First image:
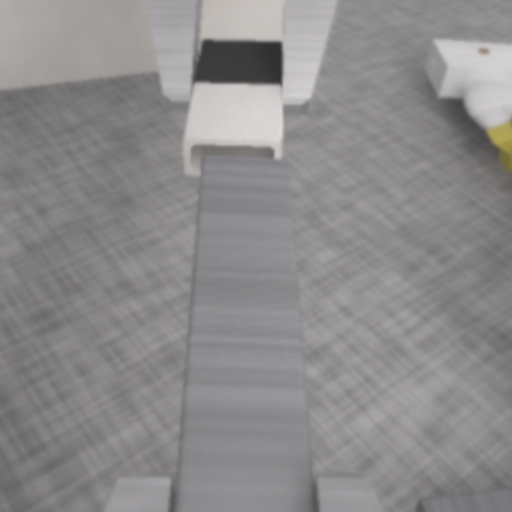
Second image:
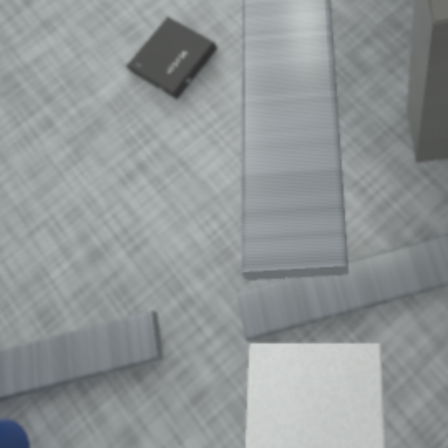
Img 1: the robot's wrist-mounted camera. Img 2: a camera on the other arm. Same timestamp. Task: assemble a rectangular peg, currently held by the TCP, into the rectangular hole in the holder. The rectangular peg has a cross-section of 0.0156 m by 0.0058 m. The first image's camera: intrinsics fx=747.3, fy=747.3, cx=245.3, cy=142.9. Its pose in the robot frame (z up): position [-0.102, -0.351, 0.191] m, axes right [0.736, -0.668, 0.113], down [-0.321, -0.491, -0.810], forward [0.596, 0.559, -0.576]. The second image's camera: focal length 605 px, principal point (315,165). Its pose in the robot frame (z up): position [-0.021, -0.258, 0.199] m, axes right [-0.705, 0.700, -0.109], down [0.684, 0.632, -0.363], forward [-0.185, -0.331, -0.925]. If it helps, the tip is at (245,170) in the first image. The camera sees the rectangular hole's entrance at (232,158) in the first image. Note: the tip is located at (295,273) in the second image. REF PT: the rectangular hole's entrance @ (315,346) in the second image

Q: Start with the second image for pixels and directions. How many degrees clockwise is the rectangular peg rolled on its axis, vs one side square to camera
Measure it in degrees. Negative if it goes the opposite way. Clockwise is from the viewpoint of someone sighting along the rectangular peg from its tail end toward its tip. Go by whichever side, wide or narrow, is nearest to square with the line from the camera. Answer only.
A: 5
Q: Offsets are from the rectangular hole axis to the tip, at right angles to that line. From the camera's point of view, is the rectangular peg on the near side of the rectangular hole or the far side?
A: The near side.
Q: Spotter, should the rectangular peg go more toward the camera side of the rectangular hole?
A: No
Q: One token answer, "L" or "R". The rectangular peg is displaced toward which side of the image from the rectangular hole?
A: L
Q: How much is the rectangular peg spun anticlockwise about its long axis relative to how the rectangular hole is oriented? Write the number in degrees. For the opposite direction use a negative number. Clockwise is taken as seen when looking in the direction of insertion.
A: -4
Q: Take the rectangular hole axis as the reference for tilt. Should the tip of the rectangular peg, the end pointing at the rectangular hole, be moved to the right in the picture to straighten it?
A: No
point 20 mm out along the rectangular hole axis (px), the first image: (225,230)
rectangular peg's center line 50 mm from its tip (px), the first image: (244,422)
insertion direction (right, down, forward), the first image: [0.04, -0.59, 0.80]
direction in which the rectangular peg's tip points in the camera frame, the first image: [0.00, -0.59, 0.80]
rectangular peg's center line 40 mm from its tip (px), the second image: (288,44)
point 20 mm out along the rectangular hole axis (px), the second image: (315,218)
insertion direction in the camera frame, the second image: [0.00, 0.92, -0.39]
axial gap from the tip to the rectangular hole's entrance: 9.9 mm
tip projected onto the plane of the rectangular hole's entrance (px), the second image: (294,342)
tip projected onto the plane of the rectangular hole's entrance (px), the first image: (247,137)
